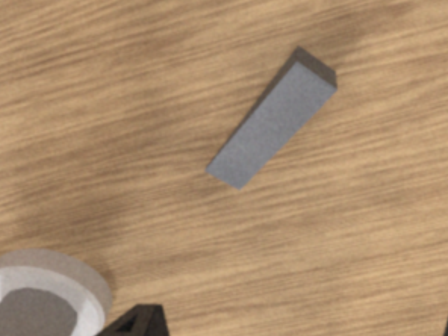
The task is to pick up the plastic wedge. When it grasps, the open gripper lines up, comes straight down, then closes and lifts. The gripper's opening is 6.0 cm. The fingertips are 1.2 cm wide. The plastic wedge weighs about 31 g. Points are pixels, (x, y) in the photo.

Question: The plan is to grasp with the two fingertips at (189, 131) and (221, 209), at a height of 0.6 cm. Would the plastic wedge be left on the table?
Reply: Yes
